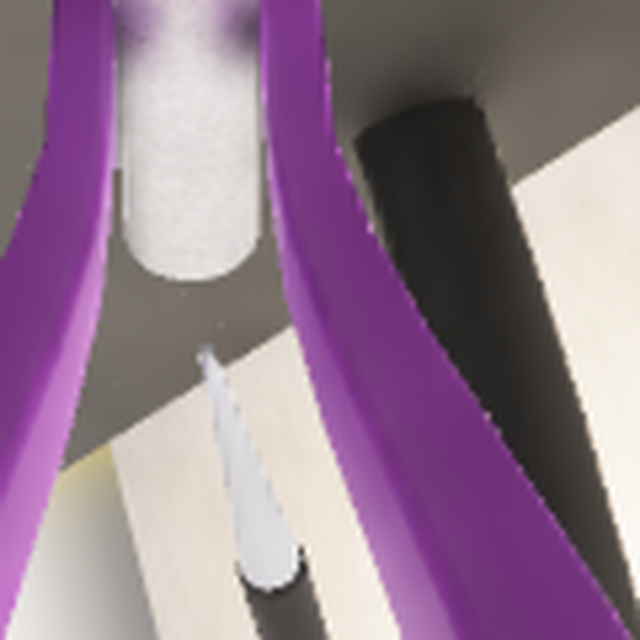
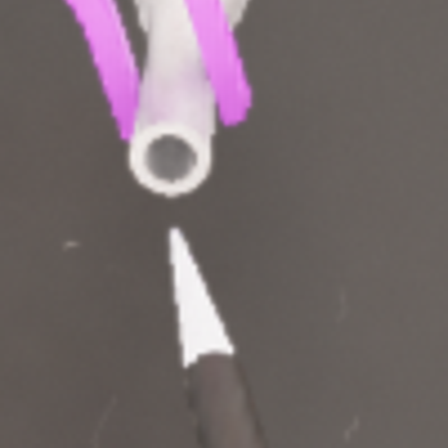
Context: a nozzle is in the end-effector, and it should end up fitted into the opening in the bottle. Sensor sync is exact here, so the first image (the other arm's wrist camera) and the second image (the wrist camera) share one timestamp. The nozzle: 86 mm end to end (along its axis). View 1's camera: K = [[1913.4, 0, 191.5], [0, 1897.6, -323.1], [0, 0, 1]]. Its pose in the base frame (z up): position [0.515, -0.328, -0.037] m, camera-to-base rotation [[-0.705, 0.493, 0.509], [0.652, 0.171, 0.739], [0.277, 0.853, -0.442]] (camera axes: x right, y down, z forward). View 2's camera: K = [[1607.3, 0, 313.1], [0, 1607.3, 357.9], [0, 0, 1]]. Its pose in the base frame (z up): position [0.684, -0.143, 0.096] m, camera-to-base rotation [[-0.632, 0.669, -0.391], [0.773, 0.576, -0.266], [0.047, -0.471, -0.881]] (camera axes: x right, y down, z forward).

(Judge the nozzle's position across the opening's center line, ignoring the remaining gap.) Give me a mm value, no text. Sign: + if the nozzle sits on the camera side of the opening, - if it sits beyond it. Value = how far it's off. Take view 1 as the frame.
-2

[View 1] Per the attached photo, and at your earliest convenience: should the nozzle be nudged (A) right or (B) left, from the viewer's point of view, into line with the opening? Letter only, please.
B

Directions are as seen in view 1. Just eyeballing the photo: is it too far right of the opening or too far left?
It's too far right.

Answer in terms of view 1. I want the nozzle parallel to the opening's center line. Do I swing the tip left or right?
right

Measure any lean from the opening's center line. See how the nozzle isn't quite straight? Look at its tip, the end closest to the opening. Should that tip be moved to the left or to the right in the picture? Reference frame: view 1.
Right
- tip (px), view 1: x=206, y=351
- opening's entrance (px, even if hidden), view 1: x=191, y=226
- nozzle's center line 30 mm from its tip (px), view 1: x=271, y=564
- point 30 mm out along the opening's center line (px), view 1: x=197, y=483
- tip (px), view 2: x=174, y=233
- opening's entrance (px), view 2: x=170, y=158
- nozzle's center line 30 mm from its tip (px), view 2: x=213, y=376
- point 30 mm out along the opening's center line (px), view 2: x=154, y=285
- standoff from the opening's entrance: 16 mm
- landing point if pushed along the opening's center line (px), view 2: x=181, y=169
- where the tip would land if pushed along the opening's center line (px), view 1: x=203, y=207

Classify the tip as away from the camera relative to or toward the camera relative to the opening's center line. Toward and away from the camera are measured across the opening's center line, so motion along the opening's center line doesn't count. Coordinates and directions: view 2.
away

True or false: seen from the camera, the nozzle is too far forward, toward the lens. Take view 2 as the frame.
False
